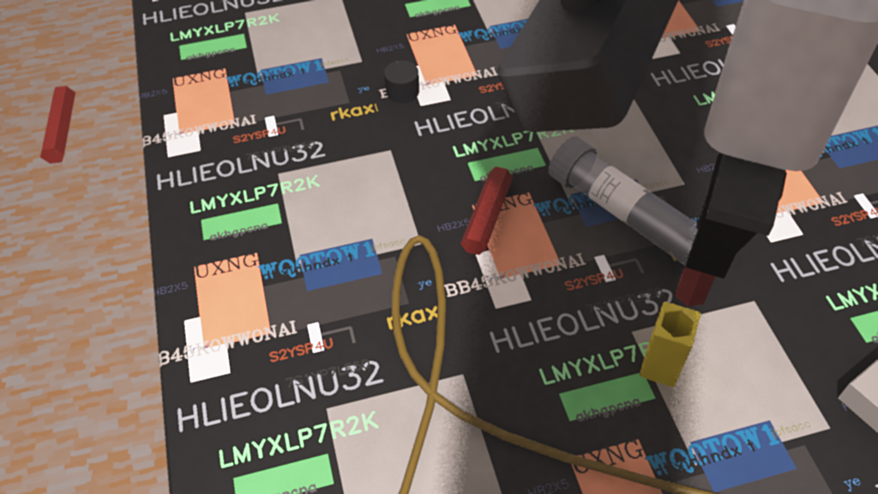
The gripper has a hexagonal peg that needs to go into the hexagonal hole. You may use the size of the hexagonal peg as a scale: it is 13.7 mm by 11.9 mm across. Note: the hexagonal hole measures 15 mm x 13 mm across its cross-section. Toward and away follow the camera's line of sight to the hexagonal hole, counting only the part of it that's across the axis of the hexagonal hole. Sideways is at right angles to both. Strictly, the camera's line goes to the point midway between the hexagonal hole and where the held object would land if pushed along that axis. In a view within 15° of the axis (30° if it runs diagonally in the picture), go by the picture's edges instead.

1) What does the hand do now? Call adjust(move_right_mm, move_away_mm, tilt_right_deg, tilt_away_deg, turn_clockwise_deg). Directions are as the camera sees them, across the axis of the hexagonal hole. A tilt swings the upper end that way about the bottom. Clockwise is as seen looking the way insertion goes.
adjust(-0.5, -0.1, 0, 0, 0)
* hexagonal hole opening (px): [678, 323]
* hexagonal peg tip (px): [691, 293]
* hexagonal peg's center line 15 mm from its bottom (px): [699, 272]
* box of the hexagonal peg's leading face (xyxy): [675, 281, 706, 306]
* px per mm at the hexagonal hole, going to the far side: 1.9
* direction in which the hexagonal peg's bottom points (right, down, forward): [0.02, 0.60, 0.80]
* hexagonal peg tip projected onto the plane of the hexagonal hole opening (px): [679, 323]
